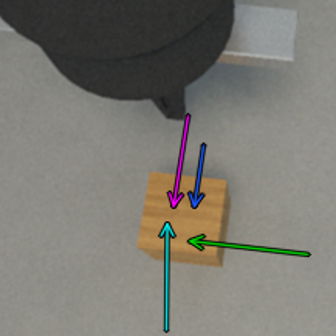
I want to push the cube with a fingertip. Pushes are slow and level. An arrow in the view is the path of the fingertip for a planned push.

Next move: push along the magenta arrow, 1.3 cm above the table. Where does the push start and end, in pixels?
From (188, 115) to (173, 206)

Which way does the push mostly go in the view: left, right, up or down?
down

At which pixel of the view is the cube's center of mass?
(188, 222)

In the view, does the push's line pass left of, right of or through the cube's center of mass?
Left of it

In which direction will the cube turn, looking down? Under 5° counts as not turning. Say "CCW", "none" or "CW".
CCW
